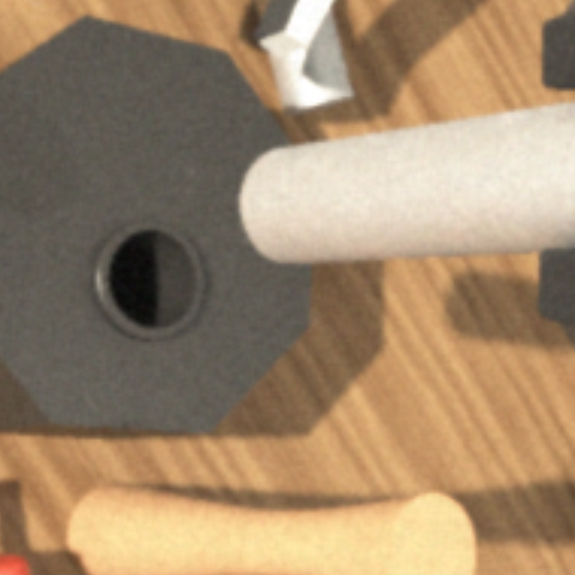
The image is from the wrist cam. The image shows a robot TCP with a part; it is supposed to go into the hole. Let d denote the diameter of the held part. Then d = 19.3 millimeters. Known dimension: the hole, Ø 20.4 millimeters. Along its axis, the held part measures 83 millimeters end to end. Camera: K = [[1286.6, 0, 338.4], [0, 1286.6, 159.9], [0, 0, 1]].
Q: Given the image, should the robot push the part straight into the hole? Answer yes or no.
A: No. Swing the part's rear end 6.7° up in the image, pivoting on its tip. Move the part 6.1 mm down in the image and 4.8 mm away from the camera. Then guide it straight in.

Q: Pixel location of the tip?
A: (288, 205)

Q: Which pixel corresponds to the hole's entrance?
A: (153, 279)

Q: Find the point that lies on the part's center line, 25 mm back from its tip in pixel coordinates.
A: (387, 195)

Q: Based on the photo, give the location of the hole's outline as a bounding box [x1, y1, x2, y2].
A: [108, 230, 196, 328]

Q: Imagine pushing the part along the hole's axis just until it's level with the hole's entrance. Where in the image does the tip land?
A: (125, 255)
